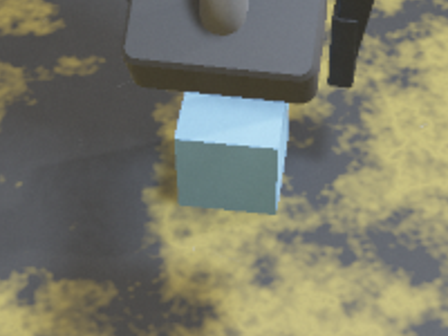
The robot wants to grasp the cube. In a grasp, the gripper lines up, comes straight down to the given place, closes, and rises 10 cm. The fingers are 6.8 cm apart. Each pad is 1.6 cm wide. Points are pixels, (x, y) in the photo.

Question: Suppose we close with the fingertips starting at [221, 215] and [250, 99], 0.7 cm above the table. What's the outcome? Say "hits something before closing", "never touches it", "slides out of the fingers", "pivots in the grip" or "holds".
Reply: holds
